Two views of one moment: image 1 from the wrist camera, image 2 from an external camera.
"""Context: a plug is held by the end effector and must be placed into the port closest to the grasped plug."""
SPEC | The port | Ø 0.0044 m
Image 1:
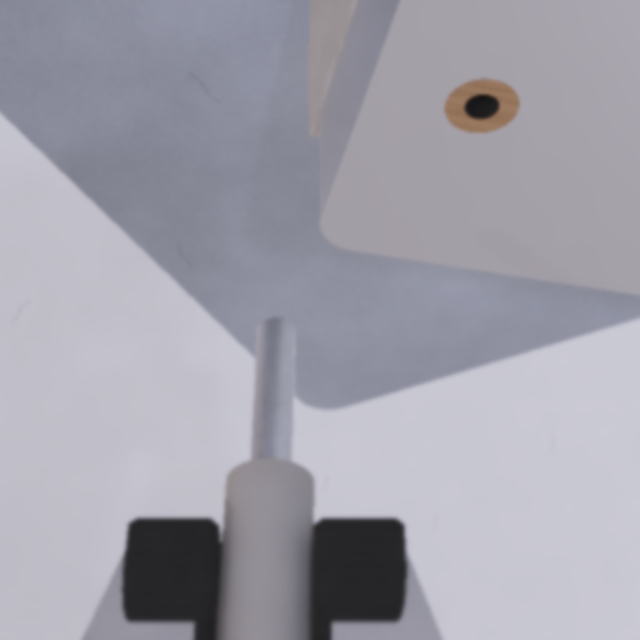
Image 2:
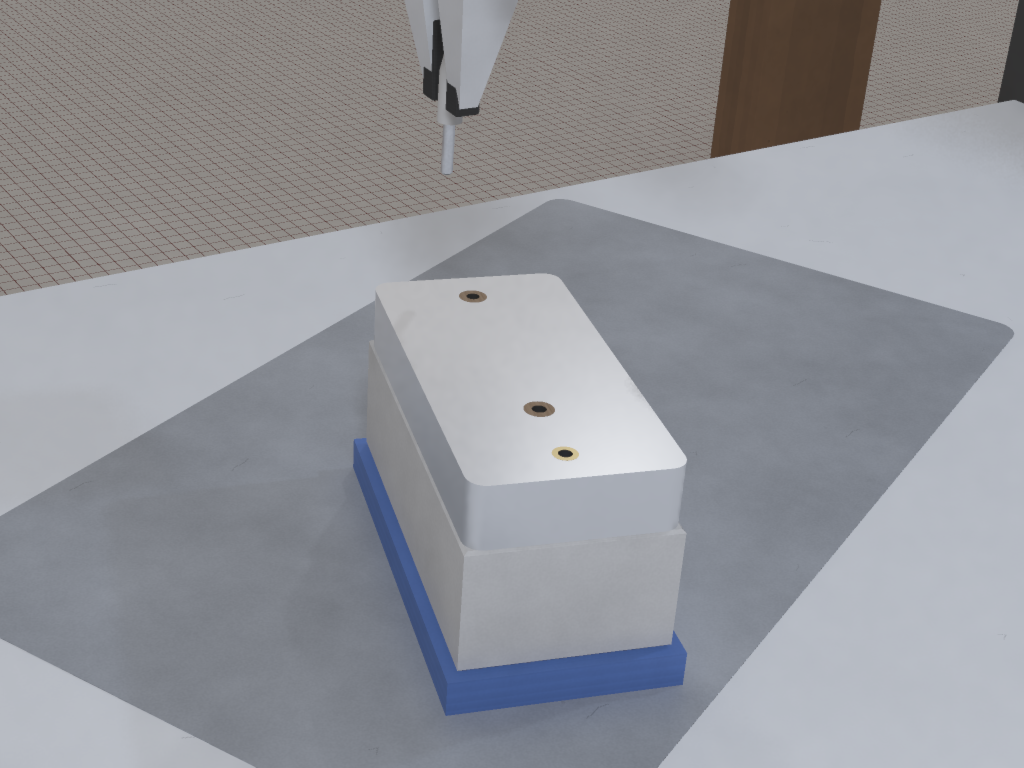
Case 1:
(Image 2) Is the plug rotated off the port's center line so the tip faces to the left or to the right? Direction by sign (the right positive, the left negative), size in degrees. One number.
-0.5
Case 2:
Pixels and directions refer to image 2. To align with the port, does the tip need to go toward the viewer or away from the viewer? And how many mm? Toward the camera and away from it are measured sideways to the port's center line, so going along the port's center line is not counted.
toward, 22 mm
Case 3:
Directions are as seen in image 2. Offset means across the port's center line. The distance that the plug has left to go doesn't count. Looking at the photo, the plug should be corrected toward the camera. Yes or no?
Yes
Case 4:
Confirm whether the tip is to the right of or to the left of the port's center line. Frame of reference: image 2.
left
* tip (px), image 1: (276, 325)
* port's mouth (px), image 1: (481, 106)
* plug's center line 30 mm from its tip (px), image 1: (265, 606)
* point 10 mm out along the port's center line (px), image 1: (489, 165)
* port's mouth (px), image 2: (472, 296)
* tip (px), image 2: (446, 173)
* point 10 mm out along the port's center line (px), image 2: (474, 268)
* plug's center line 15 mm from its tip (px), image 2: (449, 129)
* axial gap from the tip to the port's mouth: 34 mm
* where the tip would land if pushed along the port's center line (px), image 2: (441, 267)
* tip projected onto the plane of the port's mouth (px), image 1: (283, 100)
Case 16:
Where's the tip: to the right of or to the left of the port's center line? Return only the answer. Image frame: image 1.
left
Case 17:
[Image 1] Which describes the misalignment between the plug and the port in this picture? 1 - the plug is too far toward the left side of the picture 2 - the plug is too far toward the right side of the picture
1
